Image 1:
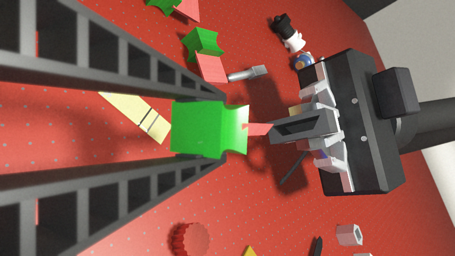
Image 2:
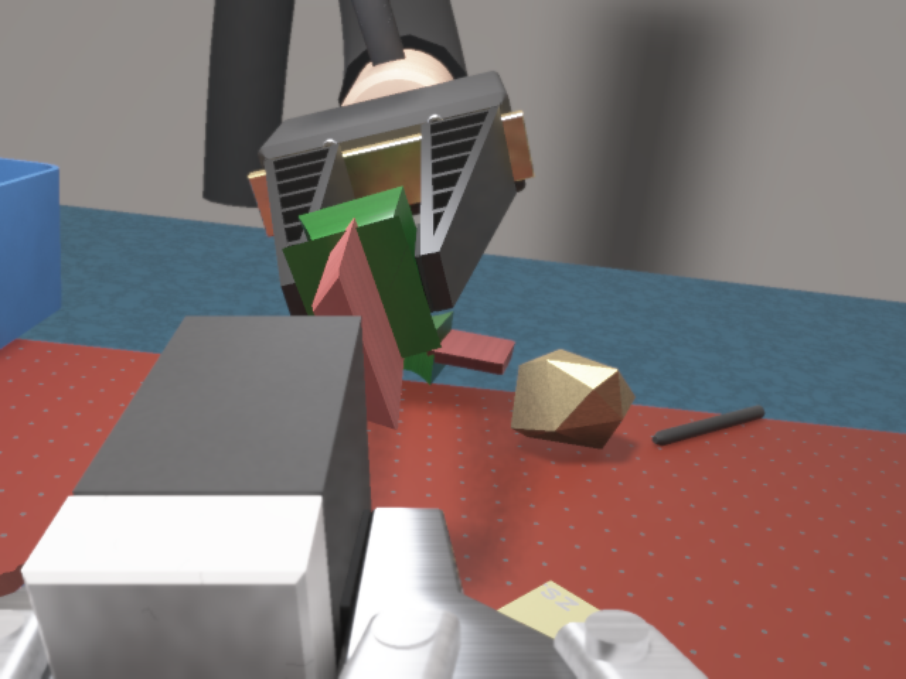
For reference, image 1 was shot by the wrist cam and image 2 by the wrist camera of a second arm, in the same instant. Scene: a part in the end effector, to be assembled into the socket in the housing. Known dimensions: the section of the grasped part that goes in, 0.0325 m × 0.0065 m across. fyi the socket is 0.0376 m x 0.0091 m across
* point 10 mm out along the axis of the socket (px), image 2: [306, 450]
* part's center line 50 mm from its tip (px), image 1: [194, 128]
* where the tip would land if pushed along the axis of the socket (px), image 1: [282, 129]
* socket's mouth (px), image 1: [296, 126]
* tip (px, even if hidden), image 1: [249, 128]
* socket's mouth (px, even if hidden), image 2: [292, 500]
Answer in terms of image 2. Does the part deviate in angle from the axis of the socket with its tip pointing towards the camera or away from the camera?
towards
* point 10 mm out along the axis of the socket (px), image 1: [291, 126]
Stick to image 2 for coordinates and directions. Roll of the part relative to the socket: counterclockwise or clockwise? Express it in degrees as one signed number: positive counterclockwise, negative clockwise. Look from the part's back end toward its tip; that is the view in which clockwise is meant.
-16
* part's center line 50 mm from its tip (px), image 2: [371, 262]
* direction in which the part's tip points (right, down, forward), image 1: [0.57, 0.00, 0.82]
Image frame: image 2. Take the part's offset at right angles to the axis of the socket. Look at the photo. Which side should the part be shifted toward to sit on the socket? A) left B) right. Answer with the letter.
A
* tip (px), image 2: [351, 361]
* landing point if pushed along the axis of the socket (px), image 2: [304, 574]
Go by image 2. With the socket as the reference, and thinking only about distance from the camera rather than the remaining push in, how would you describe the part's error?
Further from the camera than the target
